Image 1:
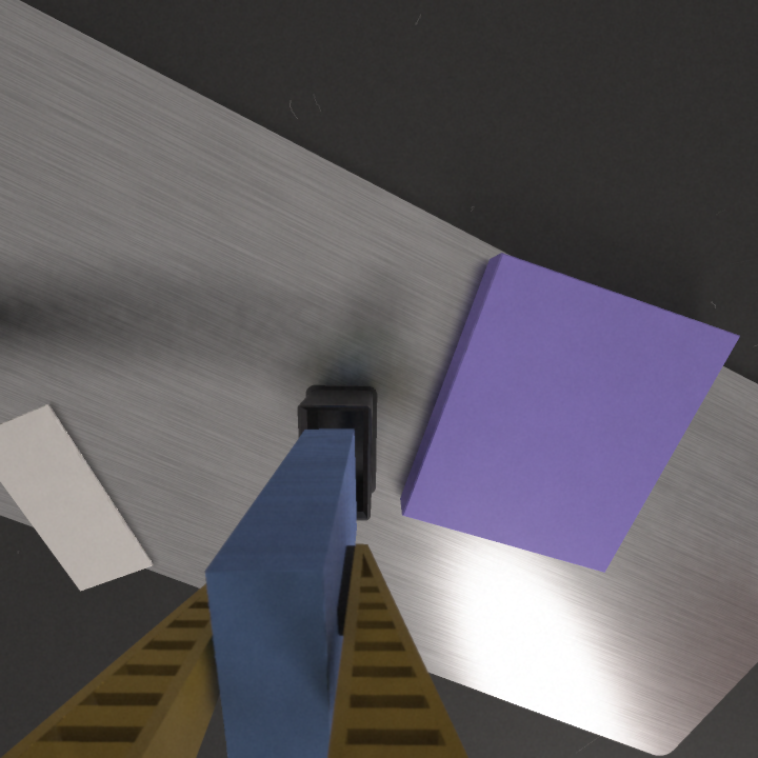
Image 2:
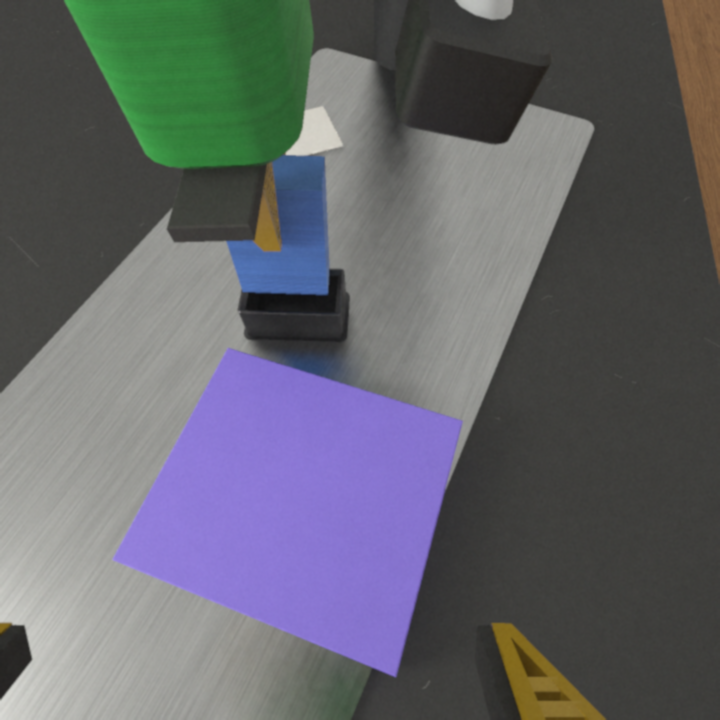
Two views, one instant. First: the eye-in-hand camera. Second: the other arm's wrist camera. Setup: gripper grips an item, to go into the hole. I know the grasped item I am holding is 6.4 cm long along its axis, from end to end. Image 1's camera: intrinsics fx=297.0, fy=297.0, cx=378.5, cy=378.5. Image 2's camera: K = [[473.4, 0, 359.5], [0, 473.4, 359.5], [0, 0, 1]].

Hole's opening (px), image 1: (335, 465)
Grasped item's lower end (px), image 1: (331, 480)
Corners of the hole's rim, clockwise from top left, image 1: (305, 411), (363, 412), (362, 514), (309, 513)
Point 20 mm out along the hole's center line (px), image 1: (326, 494)
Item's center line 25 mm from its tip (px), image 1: (319, 523)
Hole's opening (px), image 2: (292, 289)
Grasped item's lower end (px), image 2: (286, 278)
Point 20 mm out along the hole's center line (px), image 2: (285, 264)
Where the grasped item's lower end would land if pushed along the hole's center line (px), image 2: (289, 289)
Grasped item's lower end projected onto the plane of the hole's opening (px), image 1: (335, 467)
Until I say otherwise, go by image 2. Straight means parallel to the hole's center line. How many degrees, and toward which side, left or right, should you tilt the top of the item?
2 degrees, left
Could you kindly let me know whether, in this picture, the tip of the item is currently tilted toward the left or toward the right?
The tip is tilted toward the left.
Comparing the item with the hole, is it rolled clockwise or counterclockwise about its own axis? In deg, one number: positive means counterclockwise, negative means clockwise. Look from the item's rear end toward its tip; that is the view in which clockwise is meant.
+1
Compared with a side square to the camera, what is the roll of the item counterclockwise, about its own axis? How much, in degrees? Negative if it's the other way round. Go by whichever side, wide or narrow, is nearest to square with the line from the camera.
-13
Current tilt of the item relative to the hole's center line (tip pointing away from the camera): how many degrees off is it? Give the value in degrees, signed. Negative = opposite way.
+1
